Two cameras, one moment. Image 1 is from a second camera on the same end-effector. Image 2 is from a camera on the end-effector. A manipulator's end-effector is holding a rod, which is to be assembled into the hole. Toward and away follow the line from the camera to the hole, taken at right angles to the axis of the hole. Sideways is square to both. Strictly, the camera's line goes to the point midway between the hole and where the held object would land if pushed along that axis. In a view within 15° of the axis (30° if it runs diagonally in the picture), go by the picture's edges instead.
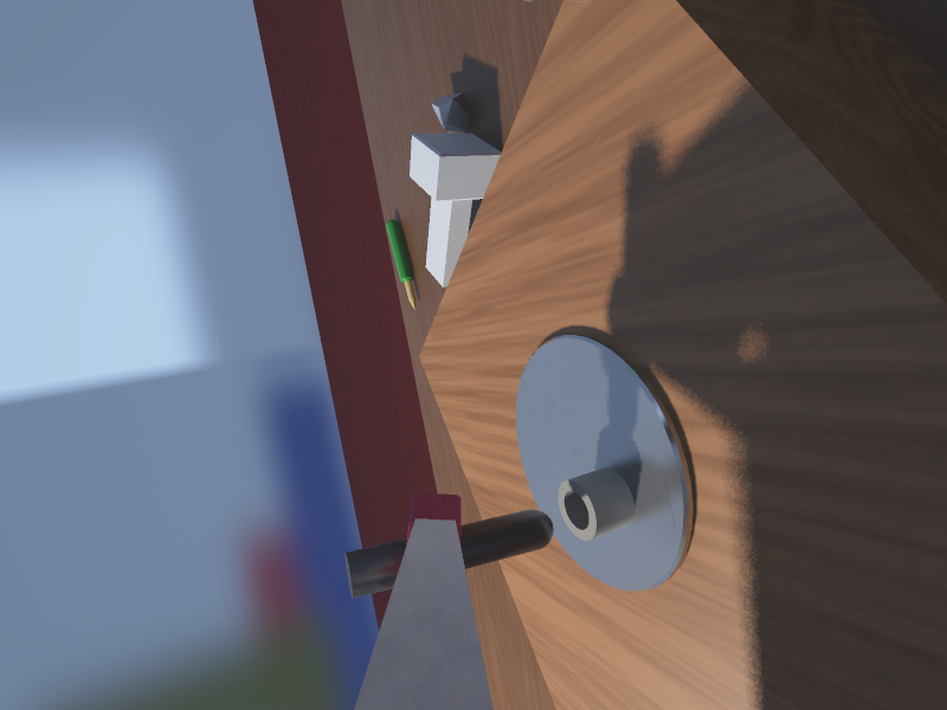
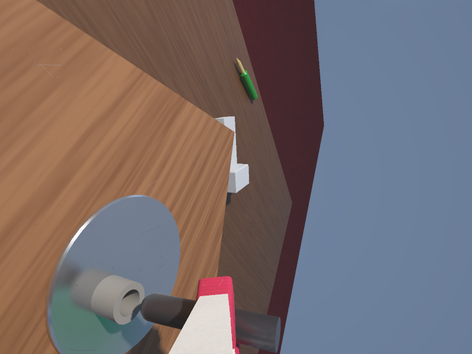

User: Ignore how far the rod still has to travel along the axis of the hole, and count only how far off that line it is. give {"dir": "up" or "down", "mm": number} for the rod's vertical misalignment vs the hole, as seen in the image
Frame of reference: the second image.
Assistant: {"dir": "up", "mm": 0.8}
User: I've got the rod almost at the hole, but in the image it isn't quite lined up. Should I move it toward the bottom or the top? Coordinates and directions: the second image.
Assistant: bottom
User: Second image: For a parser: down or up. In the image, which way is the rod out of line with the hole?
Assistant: up
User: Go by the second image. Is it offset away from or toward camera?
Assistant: Toward
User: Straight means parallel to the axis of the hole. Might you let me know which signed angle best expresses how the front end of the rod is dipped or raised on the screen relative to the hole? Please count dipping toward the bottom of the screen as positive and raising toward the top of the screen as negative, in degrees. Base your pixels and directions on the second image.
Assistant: +6°
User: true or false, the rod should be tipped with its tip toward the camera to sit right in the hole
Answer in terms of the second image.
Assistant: false
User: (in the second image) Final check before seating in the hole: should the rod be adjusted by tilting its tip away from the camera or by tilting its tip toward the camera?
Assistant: It should be adjusted by tilting its tip 4° away from the camera.
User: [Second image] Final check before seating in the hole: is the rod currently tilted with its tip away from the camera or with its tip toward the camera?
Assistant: It is tilted with its tip 4° toward the camera.
